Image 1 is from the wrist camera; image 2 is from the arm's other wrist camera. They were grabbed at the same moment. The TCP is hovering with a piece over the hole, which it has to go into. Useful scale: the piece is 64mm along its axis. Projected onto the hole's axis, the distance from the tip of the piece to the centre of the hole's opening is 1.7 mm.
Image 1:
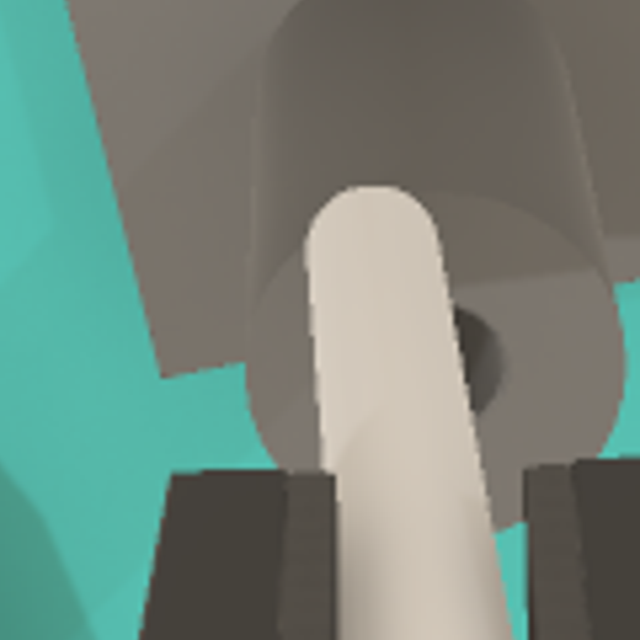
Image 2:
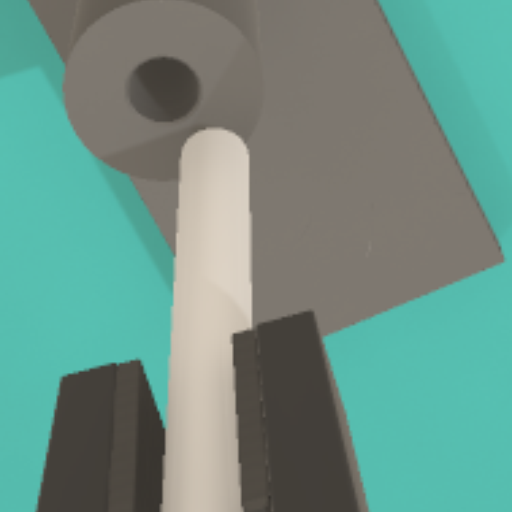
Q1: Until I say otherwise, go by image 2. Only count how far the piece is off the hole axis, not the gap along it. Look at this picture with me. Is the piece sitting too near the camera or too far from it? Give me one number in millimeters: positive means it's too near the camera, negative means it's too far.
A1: -7 mm
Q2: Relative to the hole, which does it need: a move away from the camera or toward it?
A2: toward
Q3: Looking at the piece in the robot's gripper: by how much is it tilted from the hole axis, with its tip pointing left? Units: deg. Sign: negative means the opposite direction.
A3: -1
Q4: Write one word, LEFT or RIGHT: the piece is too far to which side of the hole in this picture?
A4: RIGHT
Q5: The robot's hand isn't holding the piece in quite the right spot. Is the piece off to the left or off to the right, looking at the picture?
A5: It's off to the right.
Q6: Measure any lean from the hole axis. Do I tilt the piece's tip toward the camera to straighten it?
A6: No.
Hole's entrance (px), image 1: [435, 370]
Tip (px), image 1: [372, 248]
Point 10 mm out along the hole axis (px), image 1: [443, 455]
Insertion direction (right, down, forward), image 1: [-0.02, -0.23, 0.97]
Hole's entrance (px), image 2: [163, 91]
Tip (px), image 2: [214, 157]
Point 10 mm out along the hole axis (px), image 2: [161, 133]
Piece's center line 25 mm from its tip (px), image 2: [212, 295]
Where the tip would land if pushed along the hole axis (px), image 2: [214, 150]
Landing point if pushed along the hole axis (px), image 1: [371, 235]
